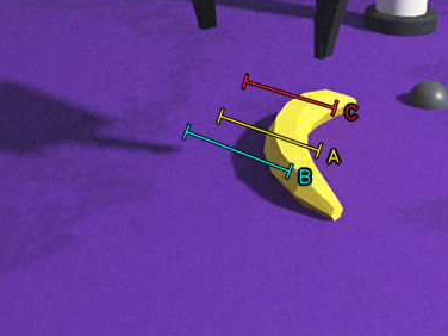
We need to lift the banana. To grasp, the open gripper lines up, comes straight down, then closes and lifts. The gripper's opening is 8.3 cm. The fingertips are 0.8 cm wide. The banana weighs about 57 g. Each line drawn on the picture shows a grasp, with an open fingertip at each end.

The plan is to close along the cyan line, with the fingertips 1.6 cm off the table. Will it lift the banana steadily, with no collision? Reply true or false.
false
